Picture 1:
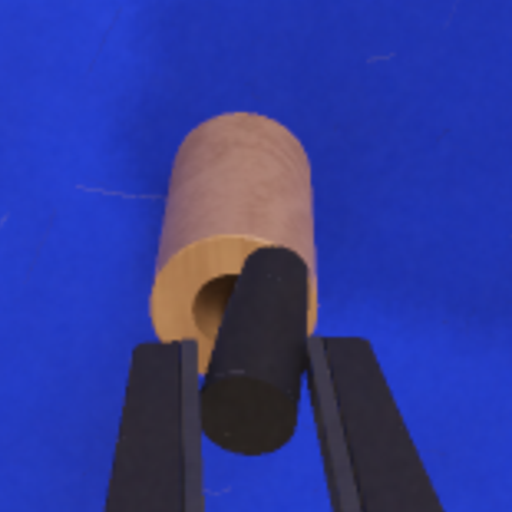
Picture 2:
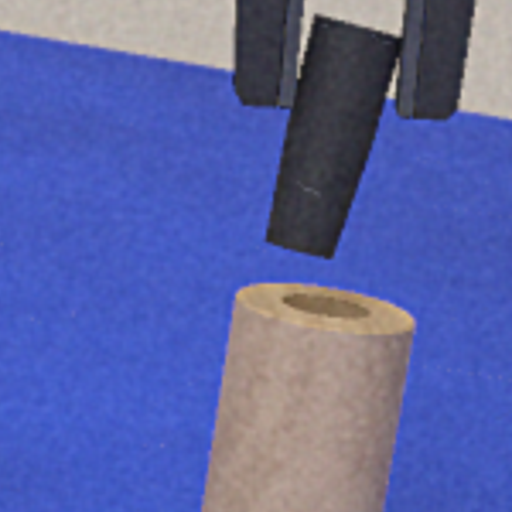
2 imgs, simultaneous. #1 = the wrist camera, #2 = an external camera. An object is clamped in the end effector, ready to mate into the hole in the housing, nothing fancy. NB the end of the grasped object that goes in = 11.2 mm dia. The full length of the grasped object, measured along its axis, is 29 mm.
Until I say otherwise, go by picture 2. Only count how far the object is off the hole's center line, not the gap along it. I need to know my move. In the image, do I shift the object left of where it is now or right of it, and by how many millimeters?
Right of it, 5 mm
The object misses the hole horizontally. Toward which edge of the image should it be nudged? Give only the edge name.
right
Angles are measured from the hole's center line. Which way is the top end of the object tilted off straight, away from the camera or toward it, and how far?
Away from the camera, 8 degrees
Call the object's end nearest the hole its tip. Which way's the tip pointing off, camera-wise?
Toward the camera.
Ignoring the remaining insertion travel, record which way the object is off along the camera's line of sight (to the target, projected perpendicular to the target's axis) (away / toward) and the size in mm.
Toward, 11 mm
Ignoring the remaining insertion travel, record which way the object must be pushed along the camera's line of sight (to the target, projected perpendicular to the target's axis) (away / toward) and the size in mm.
Away, 11 mm
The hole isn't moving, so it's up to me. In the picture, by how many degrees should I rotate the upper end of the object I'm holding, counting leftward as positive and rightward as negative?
6°
